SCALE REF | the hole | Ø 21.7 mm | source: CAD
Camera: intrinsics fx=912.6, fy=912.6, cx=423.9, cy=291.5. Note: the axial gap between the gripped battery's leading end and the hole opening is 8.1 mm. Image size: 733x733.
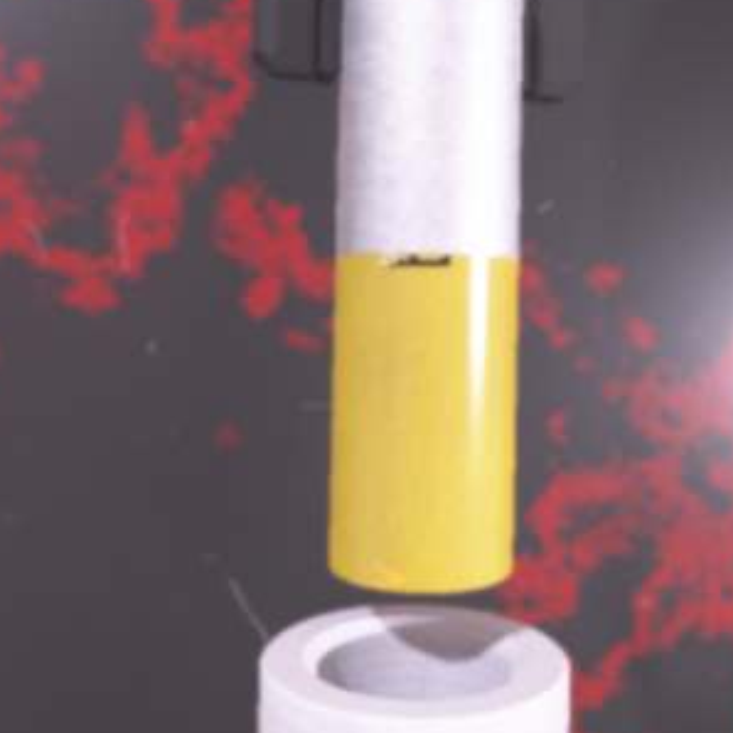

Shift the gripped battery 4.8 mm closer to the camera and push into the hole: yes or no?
Yes. It's already straight, so go ahead.
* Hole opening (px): [415, 653]
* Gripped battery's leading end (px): [420, 567]
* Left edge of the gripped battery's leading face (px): [330, 565]
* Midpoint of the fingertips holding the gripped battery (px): [423, 88]
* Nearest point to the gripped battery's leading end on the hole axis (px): [416, 579]
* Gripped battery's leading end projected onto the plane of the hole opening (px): [419, 637]
